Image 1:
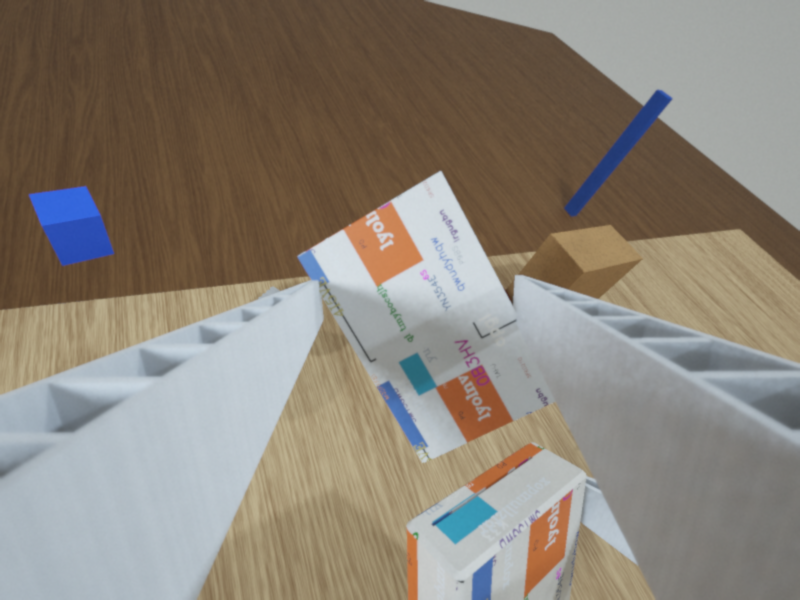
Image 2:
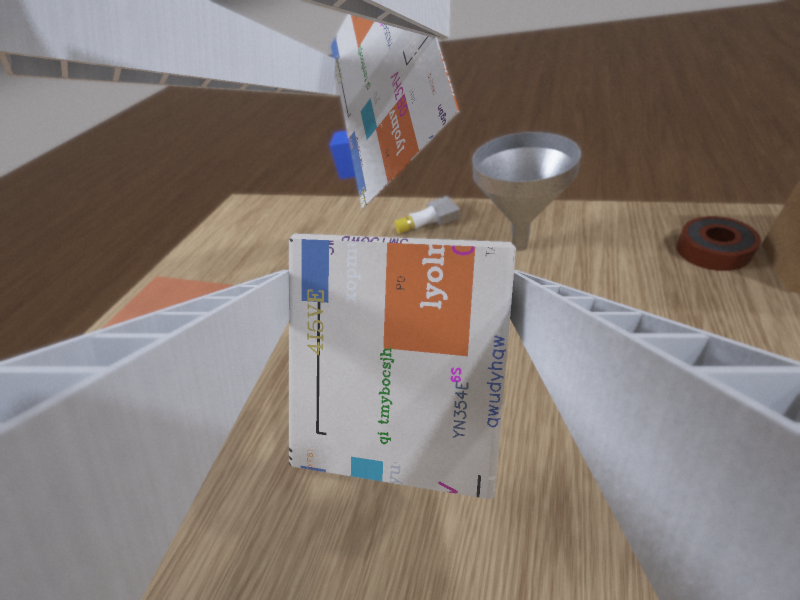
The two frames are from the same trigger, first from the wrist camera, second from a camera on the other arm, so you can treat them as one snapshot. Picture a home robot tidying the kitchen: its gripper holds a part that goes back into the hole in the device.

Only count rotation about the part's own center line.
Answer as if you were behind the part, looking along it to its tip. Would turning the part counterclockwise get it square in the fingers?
Yes

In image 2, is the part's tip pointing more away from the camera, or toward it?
Toward
